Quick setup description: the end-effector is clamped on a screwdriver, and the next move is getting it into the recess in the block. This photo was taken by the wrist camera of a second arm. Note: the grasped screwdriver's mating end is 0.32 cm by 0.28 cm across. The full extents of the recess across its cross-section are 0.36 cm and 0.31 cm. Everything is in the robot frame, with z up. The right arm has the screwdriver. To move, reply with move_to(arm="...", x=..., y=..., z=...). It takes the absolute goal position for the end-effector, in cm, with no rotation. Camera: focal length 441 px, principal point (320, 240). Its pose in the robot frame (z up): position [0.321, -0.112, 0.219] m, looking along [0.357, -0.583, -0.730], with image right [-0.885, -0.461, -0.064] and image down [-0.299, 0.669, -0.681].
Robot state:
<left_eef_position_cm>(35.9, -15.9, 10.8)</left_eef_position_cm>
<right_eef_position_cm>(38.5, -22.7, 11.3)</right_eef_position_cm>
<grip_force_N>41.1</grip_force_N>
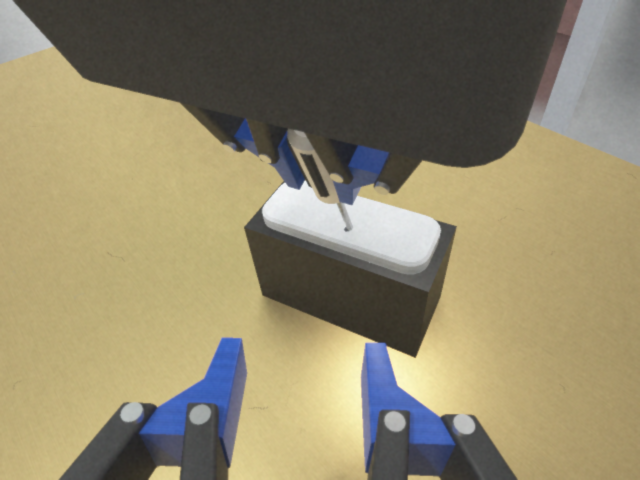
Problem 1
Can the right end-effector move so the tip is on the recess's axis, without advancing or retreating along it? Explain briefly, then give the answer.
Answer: Now at (38.5, -22.7, 11.3)
Move by (0.1, 0.0, 0.0)
x: 38.5 + 0.1 = 38.6
y: -22.7 + 0.0 = -22.7
z: 11.3 + 0.0 = 11.3
Answer: move_to(arm="right", x=38.6, y=-22.7, z=11.3)
